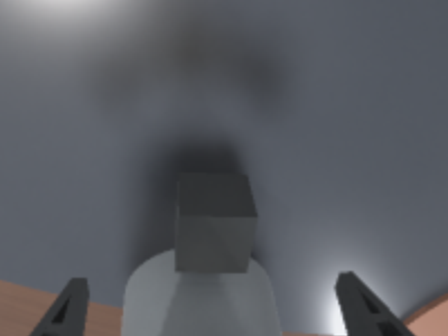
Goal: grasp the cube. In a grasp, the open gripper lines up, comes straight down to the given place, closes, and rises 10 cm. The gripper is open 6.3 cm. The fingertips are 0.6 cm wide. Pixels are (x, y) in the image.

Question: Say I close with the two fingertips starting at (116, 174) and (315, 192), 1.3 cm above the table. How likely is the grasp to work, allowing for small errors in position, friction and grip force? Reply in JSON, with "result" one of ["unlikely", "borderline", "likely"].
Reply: {"result": "borderline"}
